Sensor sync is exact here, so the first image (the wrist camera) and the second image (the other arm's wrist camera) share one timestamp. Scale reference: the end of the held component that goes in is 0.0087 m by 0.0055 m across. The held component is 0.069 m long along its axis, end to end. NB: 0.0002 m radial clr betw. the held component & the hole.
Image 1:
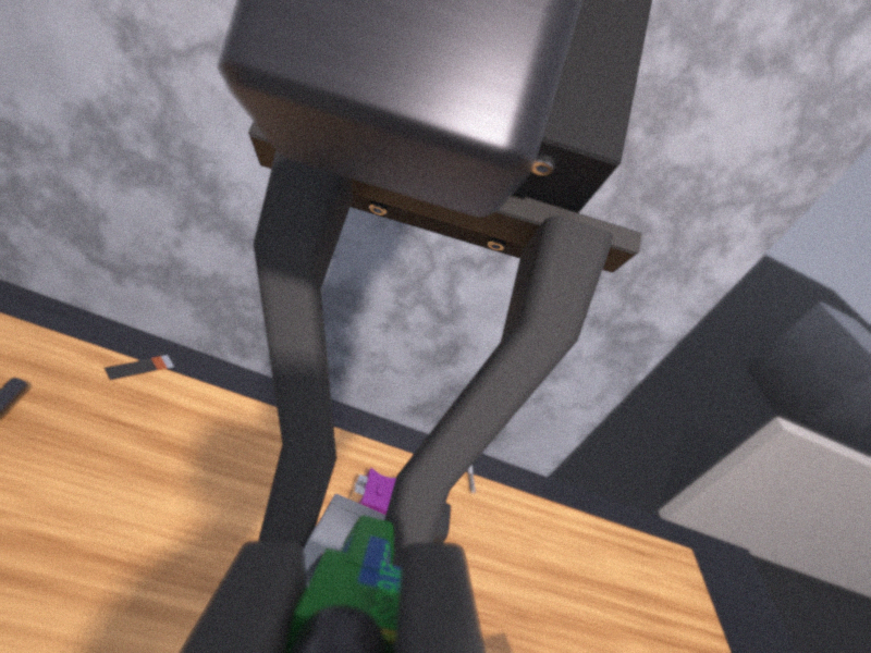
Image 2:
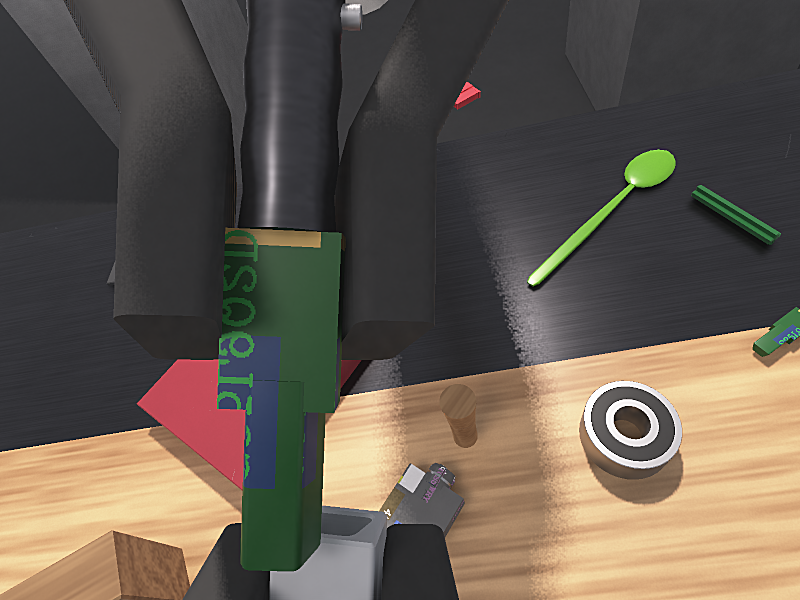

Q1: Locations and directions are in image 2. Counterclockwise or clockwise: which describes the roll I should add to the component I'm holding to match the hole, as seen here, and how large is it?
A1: Clockwise, 8.9°.
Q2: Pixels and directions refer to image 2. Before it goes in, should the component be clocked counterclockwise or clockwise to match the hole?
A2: clockwise
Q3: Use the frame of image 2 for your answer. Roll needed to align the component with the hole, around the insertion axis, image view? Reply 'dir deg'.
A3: cw 8.9
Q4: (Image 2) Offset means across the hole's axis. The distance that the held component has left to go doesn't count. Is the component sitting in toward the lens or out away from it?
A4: in
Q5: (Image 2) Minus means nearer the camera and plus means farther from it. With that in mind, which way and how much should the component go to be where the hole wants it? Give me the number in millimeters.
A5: +8.2 mm
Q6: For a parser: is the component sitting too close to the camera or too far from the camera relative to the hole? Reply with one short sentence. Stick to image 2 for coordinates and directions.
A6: It is too close to the camera.
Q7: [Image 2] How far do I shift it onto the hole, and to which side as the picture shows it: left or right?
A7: 6.2 mm to the right
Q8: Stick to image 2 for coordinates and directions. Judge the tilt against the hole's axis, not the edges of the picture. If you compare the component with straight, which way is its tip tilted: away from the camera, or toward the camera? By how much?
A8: Away from the camera, 1.7 degrees
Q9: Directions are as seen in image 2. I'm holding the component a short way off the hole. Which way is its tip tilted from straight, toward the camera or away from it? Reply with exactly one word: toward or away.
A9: away
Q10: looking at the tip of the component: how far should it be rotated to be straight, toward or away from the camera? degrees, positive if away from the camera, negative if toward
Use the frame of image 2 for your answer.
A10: -1.7°
